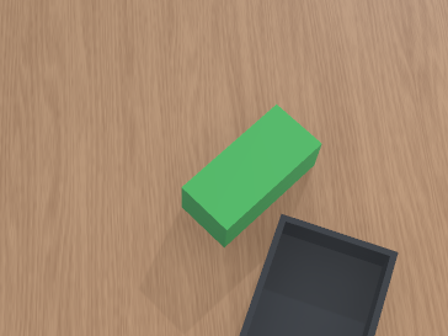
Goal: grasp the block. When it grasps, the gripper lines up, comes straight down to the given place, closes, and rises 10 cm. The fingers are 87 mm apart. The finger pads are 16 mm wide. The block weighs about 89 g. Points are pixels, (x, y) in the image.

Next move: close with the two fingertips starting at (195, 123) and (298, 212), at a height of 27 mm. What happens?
It's held firmly, and lifts cleanly.
